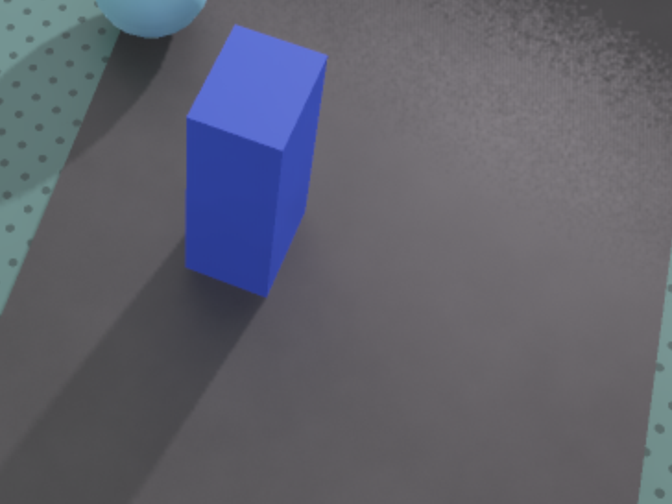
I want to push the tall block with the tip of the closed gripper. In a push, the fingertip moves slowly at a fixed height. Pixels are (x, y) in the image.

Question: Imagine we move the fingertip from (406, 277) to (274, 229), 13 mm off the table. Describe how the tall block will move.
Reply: It slides along with almost no turn.
